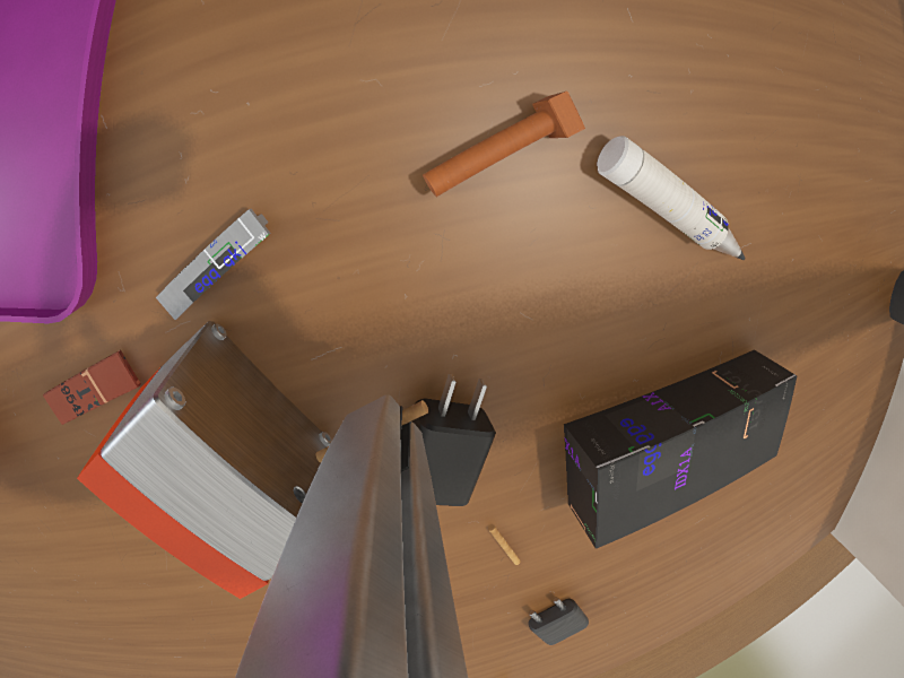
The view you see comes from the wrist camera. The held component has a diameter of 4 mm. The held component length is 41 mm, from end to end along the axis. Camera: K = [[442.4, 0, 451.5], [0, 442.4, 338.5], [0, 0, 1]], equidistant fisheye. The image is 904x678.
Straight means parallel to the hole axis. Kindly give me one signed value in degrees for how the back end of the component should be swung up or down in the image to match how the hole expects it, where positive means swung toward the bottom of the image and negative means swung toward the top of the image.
-8°
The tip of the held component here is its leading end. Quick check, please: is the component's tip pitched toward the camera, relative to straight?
No
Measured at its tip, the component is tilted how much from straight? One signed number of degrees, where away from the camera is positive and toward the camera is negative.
+8°
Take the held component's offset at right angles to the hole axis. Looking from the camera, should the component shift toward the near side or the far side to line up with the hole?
Near side
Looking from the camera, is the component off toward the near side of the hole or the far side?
Far side
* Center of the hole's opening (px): [300, 495]
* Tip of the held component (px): [320, 457]
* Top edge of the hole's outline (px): [295, 488]
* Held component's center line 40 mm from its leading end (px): [422, 407]
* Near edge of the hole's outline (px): [297, 497]
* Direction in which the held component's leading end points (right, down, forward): [-0.86, 0.46, 0.21]
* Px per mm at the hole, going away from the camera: 1.5
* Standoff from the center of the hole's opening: 11.4 mm
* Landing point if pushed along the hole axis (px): [296, 473]
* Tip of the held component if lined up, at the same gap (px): [325, 478]
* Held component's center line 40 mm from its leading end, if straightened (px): [416, 389]
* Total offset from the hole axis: 8.8 mm
